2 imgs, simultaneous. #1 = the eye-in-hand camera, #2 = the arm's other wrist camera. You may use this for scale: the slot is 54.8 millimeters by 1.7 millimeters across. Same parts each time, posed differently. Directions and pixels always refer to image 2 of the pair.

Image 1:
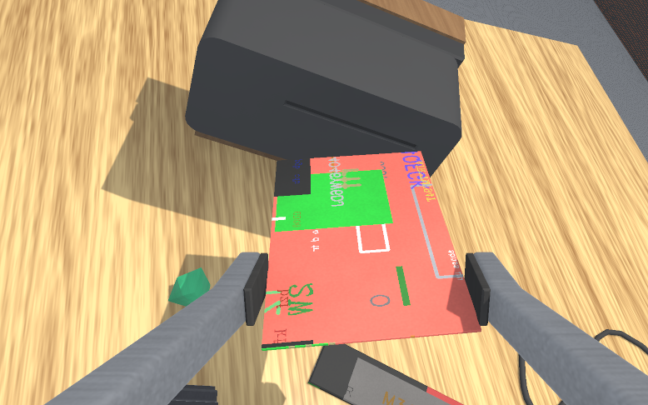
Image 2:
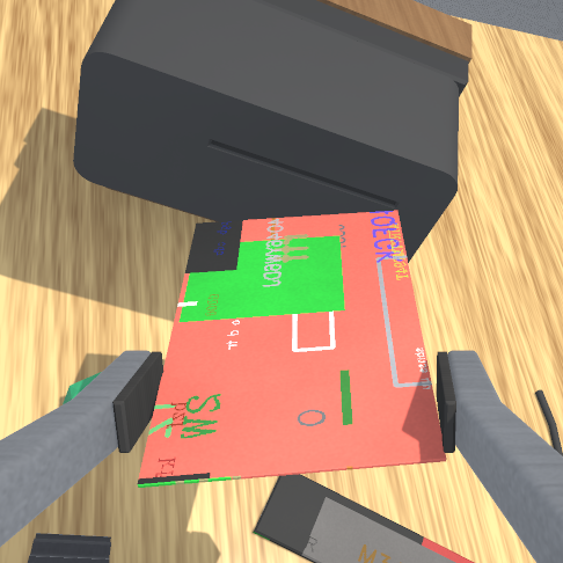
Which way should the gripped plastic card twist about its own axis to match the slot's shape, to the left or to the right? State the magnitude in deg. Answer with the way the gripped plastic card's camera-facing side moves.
right, 23 degrees

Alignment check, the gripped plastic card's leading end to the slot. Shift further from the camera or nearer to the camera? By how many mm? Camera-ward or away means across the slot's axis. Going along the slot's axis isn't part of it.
0 mm

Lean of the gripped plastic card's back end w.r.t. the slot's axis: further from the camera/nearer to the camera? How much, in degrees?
nearer, 17 degrees

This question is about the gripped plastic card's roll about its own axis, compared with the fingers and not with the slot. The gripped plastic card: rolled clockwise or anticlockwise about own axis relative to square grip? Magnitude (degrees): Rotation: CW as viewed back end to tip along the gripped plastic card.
anticlockwise, 1 degree

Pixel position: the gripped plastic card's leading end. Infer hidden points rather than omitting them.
(298, 217)

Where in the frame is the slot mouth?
(306, 175)

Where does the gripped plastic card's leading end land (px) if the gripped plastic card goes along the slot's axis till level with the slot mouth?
(306, 175)

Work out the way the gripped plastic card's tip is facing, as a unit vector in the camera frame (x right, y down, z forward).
[-0.09, -0.59, 0.80]

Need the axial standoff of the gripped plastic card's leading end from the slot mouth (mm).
16 mm

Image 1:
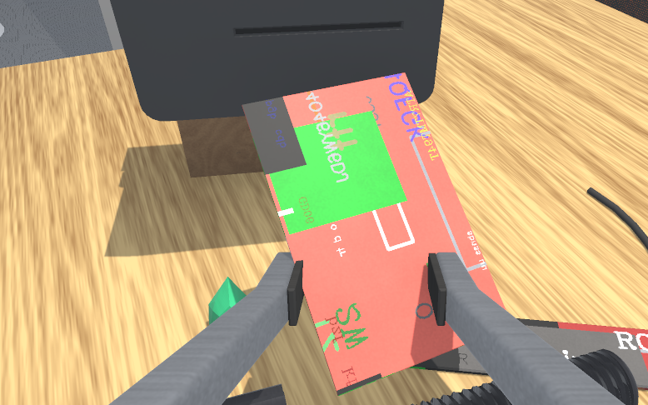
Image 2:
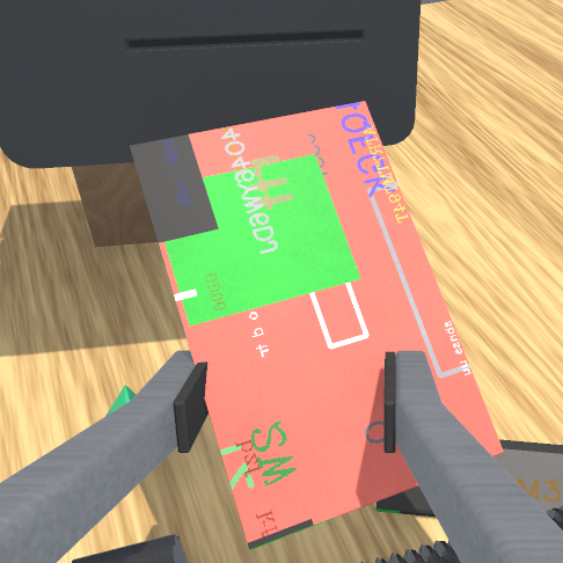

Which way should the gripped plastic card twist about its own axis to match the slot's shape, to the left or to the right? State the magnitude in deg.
left, 4 degrees

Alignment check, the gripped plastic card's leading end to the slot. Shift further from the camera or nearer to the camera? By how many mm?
nearer, 10 mm

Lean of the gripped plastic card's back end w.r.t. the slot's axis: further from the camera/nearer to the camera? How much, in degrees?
further, 32 degrees

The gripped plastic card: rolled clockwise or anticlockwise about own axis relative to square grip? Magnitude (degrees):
clockwise, 14 degrees

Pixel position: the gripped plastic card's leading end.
(253, 122)

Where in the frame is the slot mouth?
(248, 40)

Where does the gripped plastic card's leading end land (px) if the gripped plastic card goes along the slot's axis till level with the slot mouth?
(250, 81)

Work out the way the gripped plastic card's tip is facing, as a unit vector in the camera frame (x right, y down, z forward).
[-0.34, -0.91, 0.25]

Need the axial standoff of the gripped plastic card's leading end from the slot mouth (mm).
21 mm
